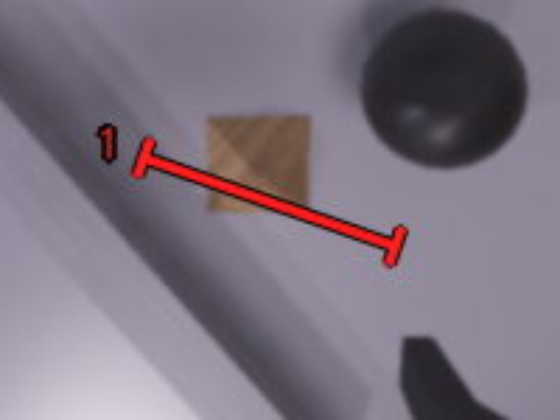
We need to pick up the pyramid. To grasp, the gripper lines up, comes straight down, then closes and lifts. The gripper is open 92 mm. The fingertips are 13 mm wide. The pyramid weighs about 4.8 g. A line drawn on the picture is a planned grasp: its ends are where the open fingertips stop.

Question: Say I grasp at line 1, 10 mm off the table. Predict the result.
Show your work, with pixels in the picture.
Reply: Open fingertips: (143, 157) and (395, 246)
Way in: clear.
The fingers overlap it by 6 mm from their tips.
They meet a corner or a slope.
That's too steep for friction to hold.
Answer: It slips out of the fingers as they lift.
